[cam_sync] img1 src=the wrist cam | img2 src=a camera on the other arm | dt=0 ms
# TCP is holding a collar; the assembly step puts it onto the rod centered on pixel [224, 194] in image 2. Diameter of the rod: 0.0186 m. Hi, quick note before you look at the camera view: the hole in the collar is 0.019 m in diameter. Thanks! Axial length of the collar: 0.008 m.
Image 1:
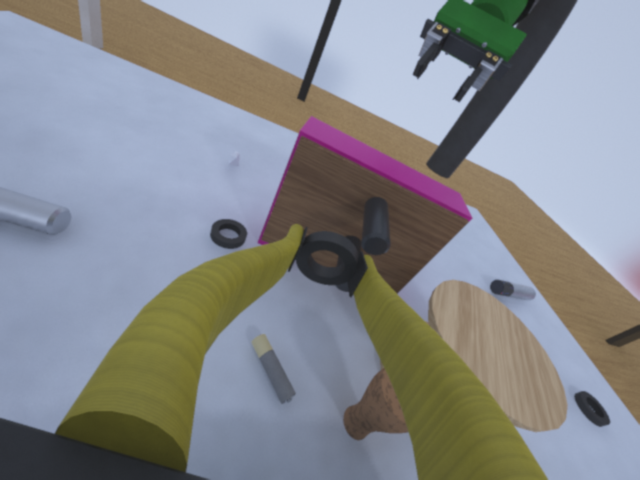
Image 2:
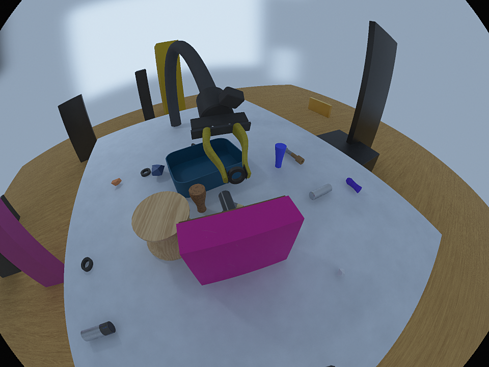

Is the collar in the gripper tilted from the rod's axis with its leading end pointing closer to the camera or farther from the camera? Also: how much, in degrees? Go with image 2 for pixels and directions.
Closer, 3°
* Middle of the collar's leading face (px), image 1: [328, 254]
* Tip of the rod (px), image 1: [375, 246]
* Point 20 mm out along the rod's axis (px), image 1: [375, 268]
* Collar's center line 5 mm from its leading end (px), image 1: [326, 260]
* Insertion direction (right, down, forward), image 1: [0.15, -0.59, 0.80]
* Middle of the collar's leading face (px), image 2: [237, 176]
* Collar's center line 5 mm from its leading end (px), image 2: [236, 175]
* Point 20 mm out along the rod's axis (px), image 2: [221, 185]
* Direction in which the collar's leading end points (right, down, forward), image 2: [0.31, 0.59, -0.74]
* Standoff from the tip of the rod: 29.4 mm
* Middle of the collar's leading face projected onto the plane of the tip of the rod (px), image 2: [242, 188]
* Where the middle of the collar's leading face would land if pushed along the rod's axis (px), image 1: [335, 223]
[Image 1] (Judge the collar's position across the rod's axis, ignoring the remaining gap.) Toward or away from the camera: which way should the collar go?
Away from the camera
